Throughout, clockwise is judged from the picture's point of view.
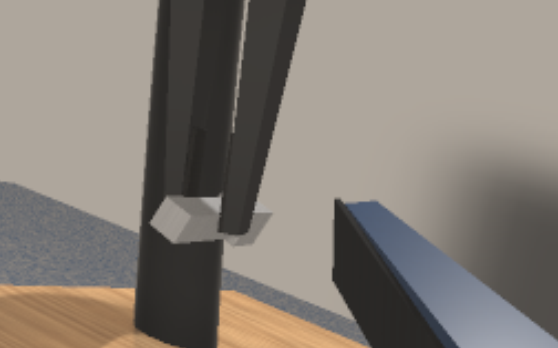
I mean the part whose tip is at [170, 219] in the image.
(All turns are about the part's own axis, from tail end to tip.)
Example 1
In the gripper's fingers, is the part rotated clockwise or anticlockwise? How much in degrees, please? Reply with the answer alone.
25° clockwise
